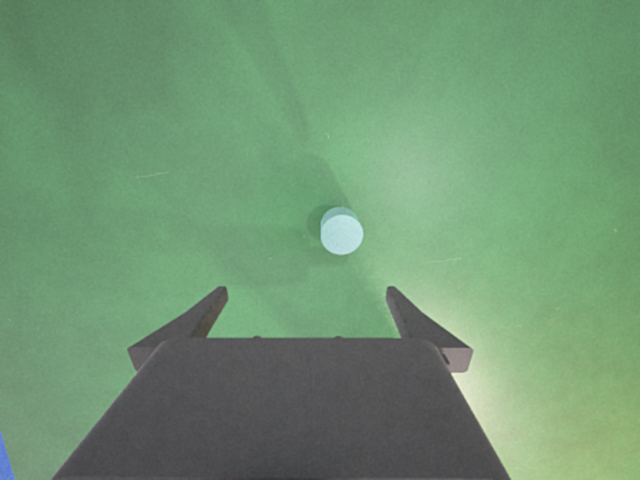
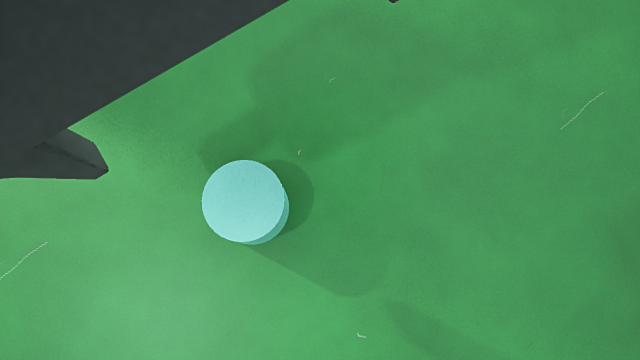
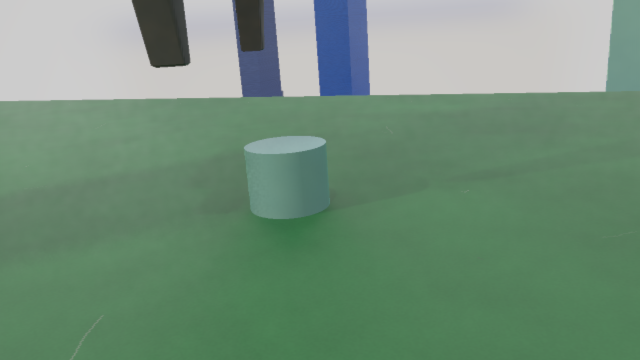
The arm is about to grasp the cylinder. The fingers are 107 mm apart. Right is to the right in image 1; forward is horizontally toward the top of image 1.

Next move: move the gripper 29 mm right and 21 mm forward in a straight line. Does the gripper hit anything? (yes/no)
no
